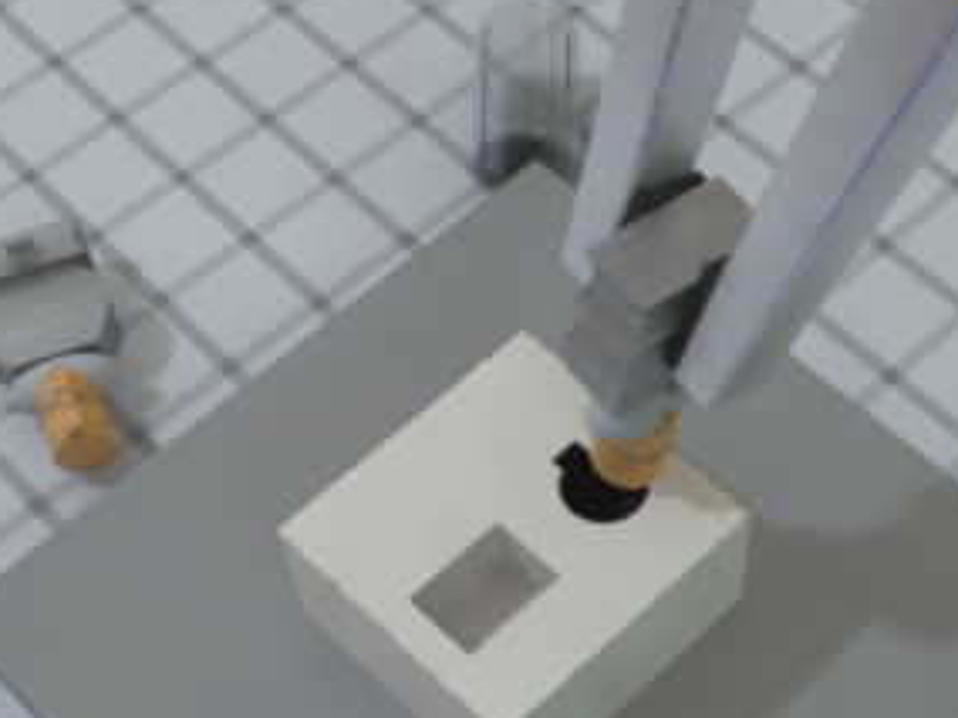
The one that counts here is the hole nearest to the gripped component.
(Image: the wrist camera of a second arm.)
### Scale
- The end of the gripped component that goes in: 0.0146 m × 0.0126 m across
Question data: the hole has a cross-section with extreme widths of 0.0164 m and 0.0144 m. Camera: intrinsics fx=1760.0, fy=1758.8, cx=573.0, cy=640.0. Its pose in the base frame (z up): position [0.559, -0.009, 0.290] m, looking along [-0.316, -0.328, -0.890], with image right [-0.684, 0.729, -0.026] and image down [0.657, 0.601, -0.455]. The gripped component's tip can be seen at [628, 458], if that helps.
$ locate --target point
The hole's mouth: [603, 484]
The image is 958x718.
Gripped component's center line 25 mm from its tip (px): [651, 363]
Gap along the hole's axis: 1.0 mm
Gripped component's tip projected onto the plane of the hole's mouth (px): [628, 461]

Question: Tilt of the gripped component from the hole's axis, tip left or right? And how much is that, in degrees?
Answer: 8.1 degrees left

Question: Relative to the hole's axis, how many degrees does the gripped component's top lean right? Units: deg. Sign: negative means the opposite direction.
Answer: 8.1

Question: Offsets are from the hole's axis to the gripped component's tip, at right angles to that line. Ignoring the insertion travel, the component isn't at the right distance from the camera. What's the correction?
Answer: Bring it closer to the camera.

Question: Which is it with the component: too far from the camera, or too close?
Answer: Too far from the camera, 4.4 mm.

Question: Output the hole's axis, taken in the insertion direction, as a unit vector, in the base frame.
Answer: [0.00, 0.00, -1.00]

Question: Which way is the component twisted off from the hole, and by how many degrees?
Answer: Clockwise, 5.7°

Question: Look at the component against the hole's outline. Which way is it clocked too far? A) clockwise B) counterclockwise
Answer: A

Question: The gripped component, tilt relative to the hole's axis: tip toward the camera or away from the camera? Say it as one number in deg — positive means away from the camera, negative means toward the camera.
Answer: -2.1

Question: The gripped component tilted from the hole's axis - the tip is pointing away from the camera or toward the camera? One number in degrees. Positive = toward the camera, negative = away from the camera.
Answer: 2.1

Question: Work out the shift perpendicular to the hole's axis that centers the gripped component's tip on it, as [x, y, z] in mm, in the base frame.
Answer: [6.0, 0.0, 0.0]
